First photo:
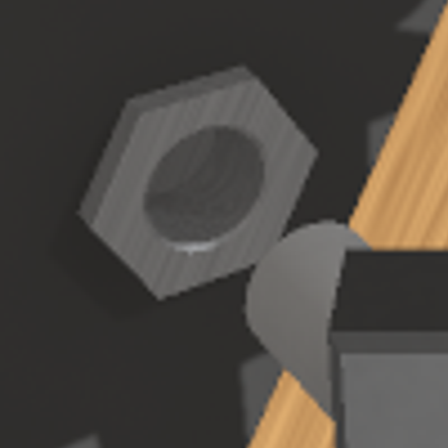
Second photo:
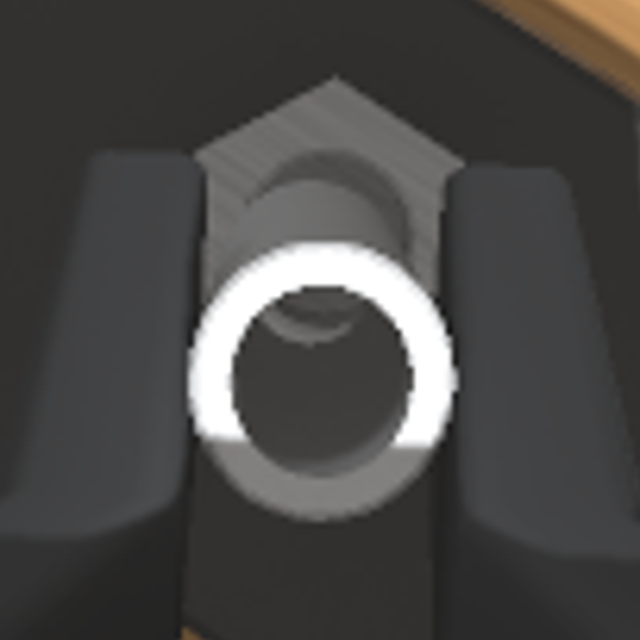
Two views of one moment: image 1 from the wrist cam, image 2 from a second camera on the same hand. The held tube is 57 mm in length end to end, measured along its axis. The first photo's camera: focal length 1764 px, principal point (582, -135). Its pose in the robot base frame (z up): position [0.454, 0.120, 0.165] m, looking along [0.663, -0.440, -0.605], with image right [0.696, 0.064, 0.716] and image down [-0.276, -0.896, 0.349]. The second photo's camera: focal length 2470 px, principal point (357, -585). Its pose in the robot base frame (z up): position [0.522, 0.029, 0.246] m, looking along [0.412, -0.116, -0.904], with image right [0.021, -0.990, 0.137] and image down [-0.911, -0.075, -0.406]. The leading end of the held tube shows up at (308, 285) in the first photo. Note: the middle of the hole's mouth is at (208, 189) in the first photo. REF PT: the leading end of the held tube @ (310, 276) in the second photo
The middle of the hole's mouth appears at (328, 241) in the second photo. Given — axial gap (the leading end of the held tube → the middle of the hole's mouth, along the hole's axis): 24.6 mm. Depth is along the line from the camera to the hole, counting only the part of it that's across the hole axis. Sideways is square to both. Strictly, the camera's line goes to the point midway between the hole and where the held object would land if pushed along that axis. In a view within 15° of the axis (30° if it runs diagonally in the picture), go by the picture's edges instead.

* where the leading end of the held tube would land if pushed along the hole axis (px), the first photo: (202, 177)
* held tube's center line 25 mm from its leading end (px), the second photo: (314, 313)
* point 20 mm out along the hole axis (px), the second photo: (332, 263)
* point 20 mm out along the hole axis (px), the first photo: (293, 276)
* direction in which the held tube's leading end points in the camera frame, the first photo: [-0.59, -0.30, 0.75]
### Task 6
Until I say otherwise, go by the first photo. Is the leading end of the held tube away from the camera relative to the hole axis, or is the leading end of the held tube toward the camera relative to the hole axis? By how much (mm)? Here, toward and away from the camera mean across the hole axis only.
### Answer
toward, 2 mm
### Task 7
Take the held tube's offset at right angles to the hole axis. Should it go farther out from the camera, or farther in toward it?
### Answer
Farther out from the camera, 2 mm.
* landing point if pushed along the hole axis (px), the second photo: (307, 248)
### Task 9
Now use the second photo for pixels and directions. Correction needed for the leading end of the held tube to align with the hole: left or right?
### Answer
right
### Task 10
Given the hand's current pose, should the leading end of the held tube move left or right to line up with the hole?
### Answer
right
